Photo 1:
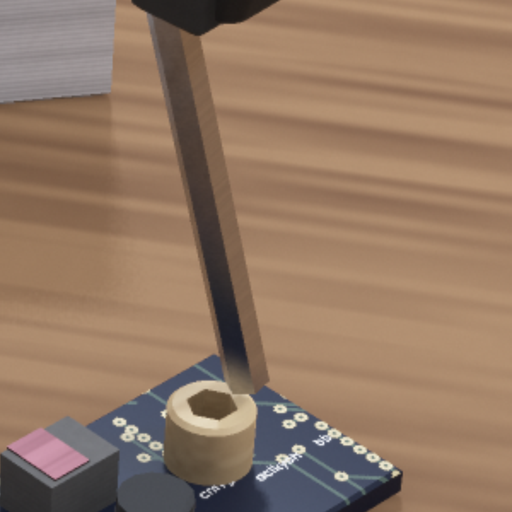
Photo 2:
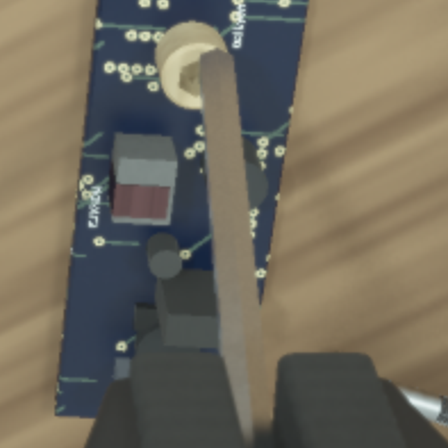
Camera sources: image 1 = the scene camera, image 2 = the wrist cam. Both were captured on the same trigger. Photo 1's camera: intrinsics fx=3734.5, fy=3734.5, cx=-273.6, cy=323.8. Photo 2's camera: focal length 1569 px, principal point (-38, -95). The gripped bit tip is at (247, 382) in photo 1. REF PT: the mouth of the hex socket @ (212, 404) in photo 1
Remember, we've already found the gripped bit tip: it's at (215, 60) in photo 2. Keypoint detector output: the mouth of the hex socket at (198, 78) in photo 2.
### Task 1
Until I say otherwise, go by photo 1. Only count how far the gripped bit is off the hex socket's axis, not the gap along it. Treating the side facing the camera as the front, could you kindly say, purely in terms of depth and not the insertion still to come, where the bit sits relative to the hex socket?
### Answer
Behind it
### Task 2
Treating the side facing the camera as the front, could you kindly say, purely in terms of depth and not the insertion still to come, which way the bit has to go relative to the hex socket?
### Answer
Toward the front
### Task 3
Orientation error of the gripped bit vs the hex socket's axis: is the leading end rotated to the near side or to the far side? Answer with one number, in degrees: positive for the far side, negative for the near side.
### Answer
8
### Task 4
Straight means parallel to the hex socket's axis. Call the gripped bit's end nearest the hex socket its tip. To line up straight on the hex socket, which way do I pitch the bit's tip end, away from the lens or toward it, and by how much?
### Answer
Toward the lens, 8°
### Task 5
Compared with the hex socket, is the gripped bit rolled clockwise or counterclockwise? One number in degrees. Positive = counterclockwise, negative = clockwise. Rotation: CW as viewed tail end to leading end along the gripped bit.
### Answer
4
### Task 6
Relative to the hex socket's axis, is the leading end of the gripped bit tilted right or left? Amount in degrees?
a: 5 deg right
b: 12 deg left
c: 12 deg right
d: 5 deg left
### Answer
c
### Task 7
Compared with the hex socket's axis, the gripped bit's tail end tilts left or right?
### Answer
left
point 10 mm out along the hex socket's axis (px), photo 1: (220, 297)
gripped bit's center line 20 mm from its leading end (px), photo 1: (207, 187)
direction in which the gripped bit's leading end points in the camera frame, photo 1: [0.24, 0.71, 0.66]
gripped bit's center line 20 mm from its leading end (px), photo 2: (229, 218)
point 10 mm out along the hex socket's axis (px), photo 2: (214, 130)
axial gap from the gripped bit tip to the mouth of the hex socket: 1.5 mm
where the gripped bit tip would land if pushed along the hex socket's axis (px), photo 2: (213, 53)
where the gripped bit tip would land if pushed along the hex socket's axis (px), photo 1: (246, 397)
